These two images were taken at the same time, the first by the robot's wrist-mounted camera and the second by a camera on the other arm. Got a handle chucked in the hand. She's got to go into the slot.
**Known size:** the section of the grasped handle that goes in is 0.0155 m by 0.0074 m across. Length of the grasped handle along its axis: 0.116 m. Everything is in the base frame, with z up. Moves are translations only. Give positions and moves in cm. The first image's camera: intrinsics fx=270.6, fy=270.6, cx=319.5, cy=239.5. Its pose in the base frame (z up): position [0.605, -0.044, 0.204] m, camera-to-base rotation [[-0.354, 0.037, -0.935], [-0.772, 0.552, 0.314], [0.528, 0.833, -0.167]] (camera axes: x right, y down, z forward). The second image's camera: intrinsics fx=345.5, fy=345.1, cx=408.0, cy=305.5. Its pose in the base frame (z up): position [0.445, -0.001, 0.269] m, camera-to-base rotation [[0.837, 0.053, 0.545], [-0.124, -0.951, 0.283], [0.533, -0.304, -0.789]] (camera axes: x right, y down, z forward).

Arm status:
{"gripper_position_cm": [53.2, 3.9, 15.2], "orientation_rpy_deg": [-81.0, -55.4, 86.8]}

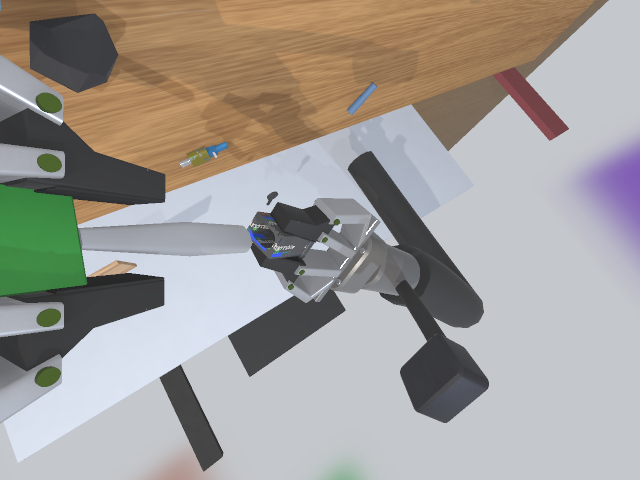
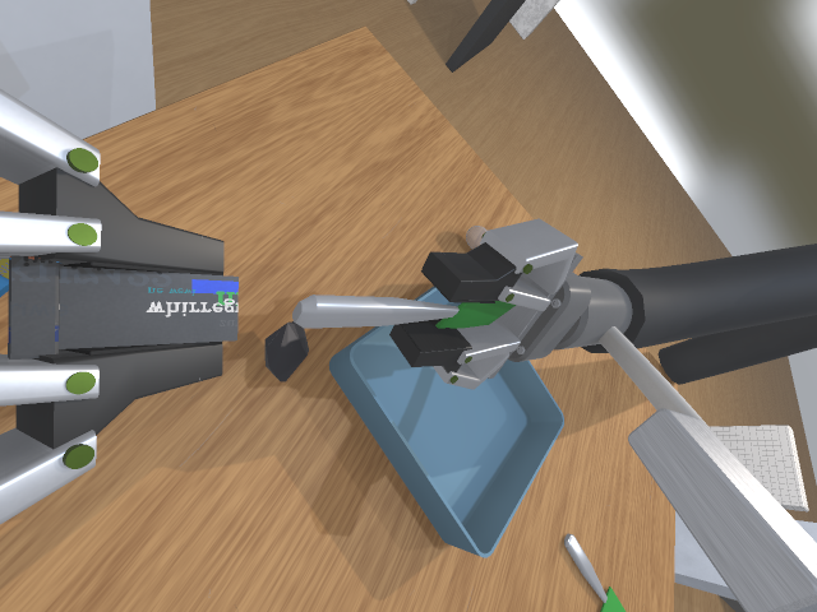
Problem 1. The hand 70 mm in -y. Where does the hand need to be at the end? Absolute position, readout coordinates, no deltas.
[53.2, -3.1, 15.2]
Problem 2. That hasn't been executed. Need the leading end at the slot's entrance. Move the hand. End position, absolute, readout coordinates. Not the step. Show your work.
Now at [53.2, 3.9, 15.2]
Move by [-2.1, 0.1, -0.3]
x: 53.2 - 2.1 = 51.1
y: 3.9 + 0.1 = 4.0
z: 15.2 - 0.3 = 14.9
Final answer: [51.1, 4.0, 14.9]
